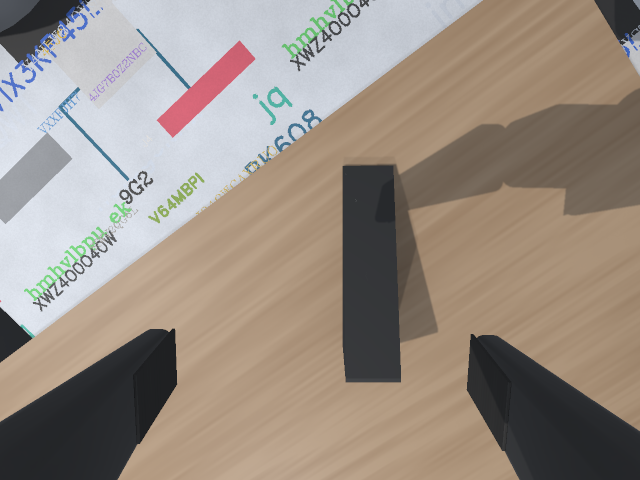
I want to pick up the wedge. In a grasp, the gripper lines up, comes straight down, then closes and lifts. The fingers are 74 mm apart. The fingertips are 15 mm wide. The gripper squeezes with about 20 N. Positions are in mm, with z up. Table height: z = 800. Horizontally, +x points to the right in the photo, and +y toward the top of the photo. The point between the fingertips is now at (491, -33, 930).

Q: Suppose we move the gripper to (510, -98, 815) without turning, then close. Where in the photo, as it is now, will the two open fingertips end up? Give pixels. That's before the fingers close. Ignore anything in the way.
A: (287, 386) and (435, 389)

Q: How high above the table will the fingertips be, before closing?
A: 15 mm

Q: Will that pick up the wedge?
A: No.
